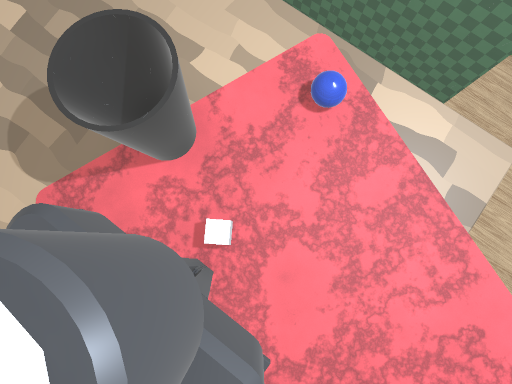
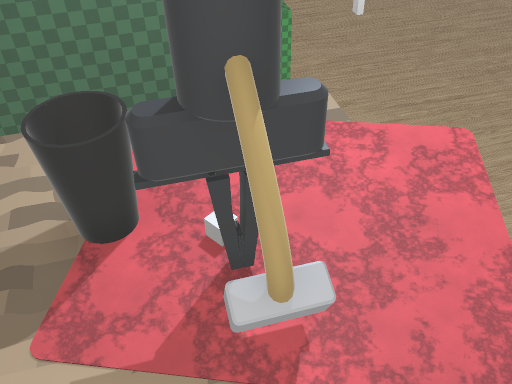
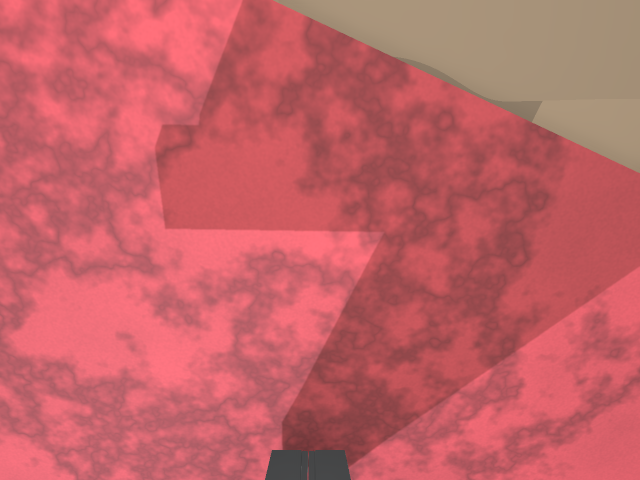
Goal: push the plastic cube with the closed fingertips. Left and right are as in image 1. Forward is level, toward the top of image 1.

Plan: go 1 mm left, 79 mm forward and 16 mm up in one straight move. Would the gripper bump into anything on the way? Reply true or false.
true
